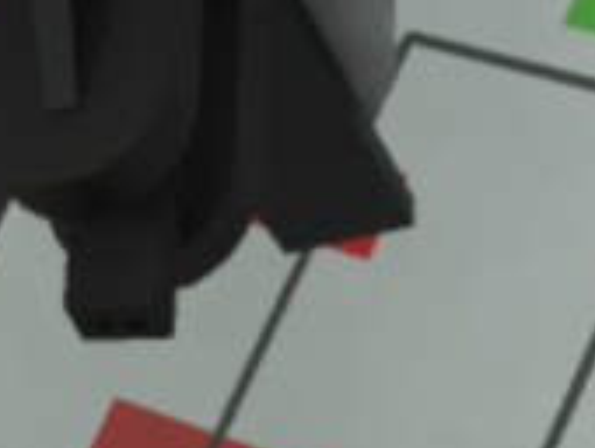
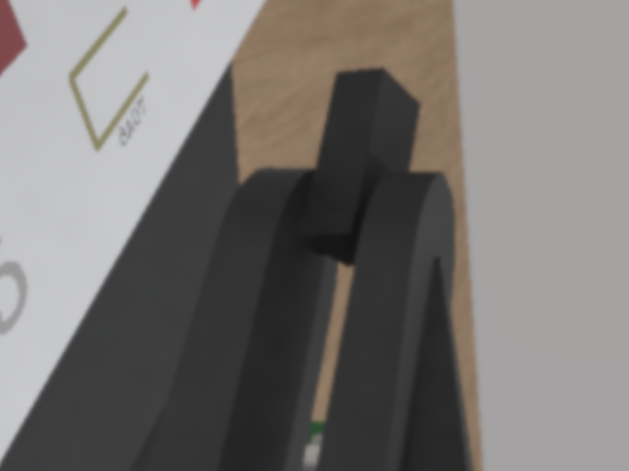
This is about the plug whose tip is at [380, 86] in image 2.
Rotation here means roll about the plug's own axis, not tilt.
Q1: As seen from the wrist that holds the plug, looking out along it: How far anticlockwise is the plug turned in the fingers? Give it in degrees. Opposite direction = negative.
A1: 15
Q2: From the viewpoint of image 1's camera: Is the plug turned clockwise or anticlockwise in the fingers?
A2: clockwise
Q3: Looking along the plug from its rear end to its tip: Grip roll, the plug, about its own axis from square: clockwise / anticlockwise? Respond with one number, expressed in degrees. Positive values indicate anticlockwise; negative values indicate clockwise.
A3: 15
